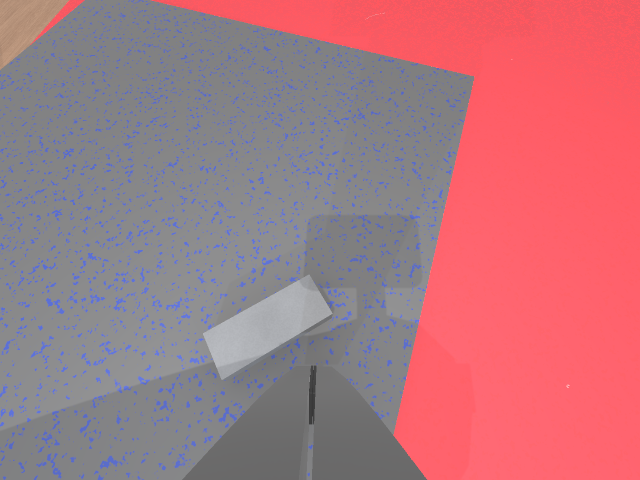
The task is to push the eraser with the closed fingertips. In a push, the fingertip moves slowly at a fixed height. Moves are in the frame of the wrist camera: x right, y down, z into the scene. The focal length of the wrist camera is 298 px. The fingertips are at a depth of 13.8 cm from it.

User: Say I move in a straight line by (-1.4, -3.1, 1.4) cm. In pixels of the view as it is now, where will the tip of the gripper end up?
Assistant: (286, 303)

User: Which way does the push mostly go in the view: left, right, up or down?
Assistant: up

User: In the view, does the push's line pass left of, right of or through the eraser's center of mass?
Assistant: Right of it

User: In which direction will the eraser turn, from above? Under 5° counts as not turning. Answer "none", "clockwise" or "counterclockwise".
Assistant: counterclockwise
